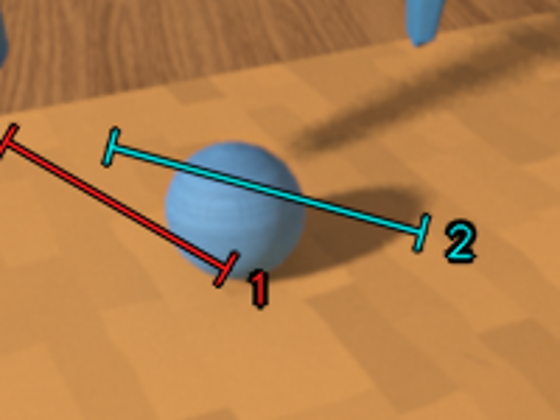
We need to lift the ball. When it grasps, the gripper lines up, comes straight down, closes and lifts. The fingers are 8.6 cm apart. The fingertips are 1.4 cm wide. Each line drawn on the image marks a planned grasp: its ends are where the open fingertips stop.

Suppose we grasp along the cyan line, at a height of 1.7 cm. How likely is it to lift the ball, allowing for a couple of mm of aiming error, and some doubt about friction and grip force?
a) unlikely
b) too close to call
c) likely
c
